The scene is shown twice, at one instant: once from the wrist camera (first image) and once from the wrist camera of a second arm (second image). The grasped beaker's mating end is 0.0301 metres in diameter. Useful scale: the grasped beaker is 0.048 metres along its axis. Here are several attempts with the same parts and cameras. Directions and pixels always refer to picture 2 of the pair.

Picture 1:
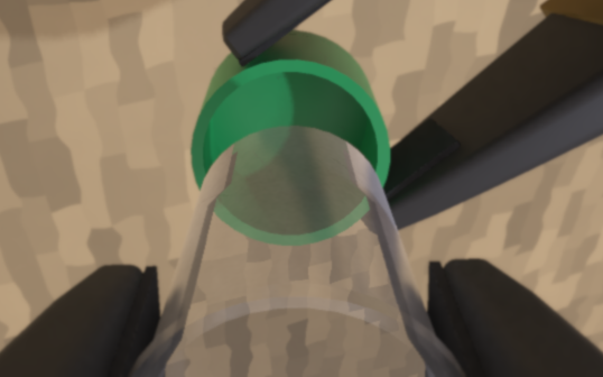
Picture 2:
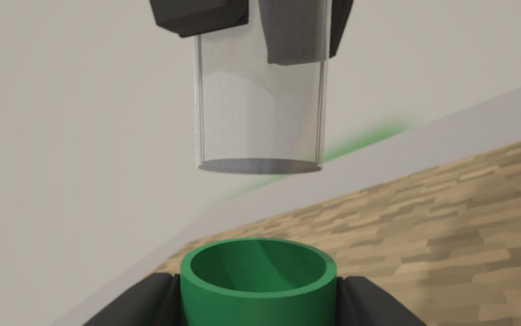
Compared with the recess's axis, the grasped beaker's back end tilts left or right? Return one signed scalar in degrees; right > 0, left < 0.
0.0

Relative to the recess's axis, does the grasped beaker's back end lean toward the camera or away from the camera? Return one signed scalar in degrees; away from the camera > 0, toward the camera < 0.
0.0

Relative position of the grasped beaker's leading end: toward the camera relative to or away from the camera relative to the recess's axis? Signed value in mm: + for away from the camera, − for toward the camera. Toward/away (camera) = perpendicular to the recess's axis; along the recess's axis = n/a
0.0

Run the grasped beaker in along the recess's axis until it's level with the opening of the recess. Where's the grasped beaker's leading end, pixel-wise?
(258, 260)

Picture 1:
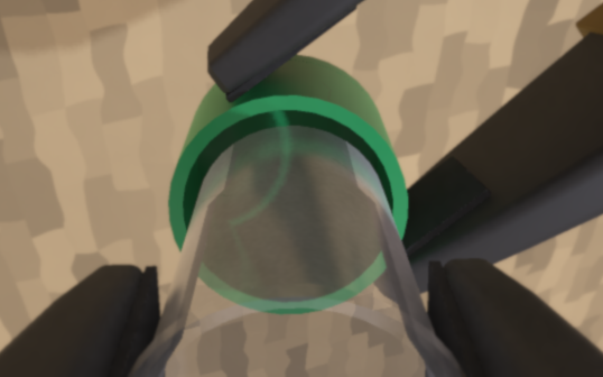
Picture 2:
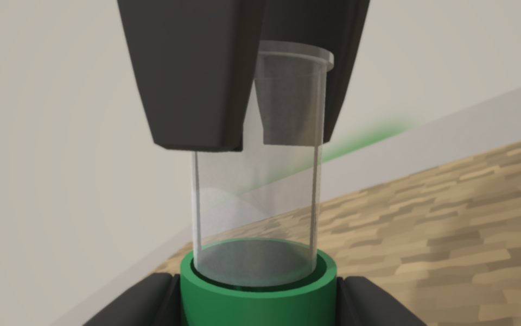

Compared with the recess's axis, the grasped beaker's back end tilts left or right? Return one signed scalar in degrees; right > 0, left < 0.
0.0

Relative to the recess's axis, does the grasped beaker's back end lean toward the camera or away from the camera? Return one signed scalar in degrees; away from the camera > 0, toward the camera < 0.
0.0

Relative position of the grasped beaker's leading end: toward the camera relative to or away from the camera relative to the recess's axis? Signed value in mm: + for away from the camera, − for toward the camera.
-0.1

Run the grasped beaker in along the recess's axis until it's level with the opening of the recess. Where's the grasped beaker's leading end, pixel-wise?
(254, 261)

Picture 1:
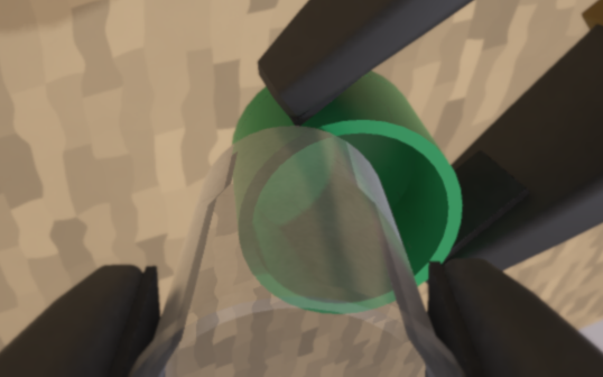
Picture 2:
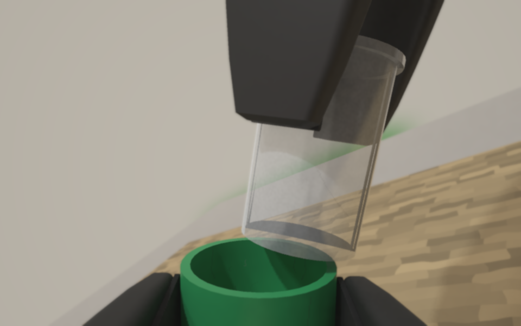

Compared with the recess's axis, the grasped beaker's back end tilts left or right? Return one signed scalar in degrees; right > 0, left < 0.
9.0

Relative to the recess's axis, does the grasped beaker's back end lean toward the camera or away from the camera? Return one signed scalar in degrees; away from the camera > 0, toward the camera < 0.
2.4

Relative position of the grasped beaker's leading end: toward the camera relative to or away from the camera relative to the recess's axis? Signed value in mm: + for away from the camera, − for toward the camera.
6.4

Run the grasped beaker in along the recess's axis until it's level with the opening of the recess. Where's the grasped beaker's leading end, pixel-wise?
(297, 253)

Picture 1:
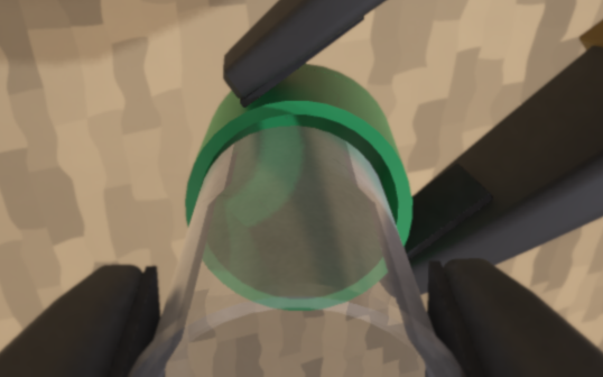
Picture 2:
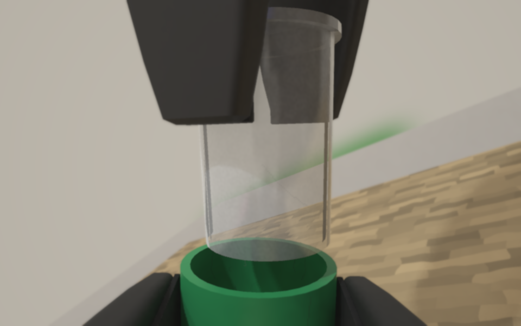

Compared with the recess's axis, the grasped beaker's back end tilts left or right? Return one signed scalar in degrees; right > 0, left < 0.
-2.1

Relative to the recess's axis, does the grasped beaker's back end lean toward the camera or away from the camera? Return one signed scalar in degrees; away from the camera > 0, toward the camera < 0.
-0.5

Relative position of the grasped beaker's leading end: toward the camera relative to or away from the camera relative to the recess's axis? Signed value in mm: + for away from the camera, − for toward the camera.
-0.4

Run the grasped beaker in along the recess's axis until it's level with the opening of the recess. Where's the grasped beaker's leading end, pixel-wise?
(267, 261)
